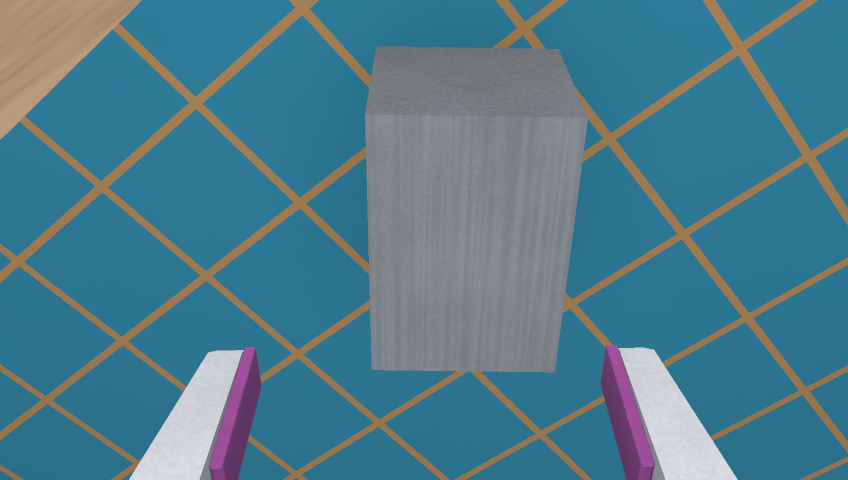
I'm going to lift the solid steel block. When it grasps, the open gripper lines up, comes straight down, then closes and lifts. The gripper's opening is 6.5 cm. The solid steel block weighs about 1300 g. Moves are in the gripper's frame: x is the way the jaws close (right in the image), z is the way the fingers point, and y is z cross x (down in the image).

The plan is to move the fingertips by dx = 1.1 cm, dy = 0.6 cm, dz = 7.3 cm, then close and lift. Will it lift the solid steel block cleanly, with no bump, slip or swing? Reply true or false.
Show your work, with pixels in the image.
Open fingertips: [351, 204] and [592, 203]
Their height above the table: 2.0 cm
Way in: clear.
The fingers overlap it by 2.6 cm from their tips.
Width at the pads: 4.8 cm
Once gripped, the pads press on it head-on.
Weight: about 1300 g
Center of mass: [465, 209], 0.1 cm horizontally from the middle of where it's gripped
The pads can hold that.
Answer: true

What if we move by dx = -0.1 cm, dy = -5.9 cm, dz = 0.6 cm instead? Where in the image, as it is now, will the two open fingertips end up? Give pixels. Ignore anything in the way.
[212, 50] and [625, 47]
